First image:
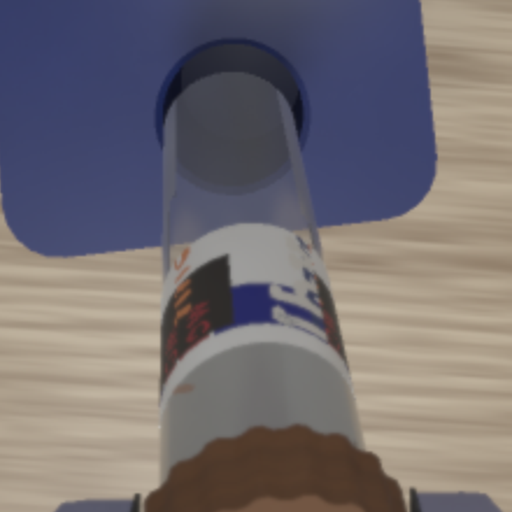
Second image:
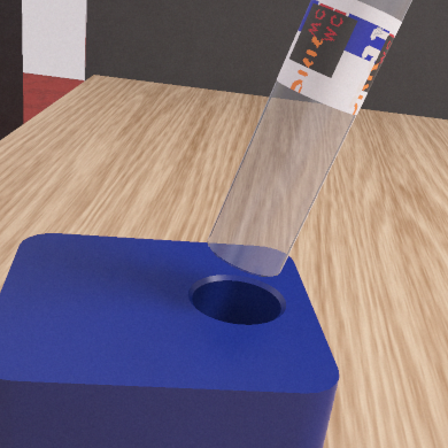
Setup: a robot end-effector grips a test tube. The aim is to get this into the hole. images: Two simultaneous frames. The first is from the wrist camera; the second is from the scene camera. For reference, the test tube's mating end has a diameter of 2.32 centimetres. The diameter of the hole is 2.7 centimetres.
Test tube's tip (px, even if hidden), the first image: (229, 129)
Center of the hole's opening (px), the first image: (232, 116)
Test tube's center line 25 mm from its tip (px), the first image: (236, 203)
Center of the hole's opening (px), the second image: (237, 298)
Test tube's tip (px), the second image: (242, 258)
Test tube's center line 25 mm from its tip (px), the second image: (278, 180)
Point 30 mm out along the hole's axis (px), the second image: (250, 205)
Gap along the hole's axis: 13.5 mm
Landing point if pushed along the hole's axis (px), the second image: (236, 298)
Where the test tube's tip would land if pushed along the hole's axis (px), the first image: (232, 115)
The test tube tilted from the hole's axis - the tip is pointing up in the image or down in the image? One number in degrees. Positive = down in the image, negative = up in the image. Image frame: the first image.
-16
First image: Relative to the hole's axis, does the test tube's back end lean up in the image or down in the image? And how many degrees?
16° down
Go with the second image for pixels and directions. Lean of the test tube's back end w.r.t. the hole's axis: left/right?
Right
